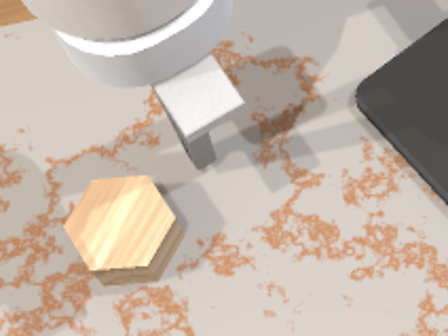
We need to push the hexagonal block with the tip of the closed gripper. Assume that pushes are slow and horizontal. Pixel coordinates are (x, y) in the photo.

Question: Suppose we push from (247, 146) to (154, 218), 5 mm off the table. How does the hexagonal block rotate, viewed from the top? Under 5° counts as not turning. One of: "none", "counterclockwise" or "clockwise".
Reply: none
